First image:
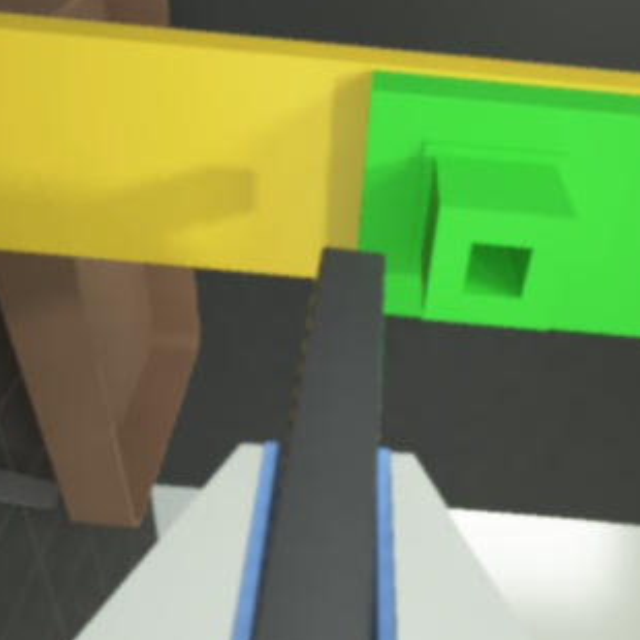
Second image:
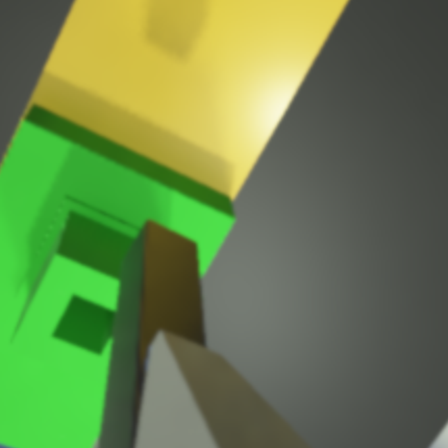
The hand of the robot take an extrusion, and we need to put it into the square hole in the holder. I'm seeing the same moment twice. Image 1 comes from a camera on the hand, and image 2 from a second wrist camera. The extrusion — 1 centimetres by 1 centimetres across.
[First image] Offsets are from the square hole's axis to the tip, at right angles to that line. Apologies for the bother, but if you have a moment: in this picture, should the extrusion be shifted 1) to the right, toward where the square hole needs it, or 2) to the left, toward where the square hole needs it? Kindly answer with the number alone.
1

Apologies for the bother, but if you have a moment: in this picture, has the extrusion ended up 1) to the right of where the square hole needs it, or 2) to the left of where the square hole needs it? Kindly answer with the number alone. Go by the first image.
2

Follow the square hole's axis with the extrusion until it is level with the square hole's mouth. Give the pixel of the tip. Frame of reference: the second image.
(160, 227)

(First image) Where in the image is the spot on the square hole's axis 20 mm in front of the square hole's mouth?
(511, 344)

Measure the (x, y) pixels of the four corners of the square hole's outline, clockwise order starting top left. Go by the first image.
(471, 242), (533, 248), (521, 299), (461, 293)

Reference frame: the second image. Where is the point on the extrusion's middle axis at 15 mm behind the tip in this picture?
(158, 298)

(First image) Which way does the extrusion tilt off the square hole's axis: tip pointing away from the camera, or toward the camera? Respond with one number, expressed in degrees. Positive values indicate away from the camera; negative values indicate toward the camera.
0.0

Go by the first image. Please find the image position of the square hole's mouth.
(497, 271)

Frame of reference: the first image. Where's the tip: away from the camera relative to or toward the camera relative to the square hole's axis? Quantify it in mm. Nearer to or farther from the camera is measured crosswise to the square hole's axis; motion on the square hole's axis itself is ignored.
7.5 mm toward

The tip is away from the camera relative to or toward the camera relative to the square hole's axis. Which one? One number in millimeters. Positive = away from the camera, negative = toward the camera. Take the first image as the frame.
-7.5

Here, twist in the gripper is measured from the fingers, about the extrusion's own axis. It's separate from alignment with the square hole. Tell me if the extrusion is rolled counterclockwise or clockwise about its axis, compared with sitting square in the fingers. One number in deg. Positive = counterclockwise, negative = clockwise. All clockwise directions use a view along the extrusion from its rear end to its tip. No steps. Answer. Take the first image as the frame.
-1.5

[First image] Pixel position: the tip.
(350, 276)

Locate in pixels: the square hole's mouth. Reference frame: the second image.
(87, 325)

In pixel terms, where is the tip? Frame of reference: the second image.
(159, 254)

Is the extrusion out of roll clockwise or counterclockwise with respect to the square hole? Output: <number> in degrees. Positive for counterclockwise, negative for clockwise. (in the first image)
-1.5

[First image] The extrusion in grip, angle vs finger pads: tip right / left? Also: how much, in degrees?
2.0° right

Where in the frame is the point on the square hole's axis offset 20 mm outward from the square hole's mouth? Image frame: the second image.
(74, 390)

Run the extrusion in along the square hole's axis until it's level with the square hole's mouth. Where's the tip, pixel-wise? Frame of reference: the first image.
(354, 241)

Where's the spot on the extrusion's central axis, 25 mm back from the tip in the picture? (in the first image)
(339, 384)

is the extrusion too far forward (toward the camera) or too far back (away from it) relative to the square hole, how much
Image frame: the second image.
too far forward, 22.1 mm

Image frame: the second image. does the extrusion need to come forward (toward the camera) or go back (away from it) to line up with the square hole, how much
back, 22.1 mm
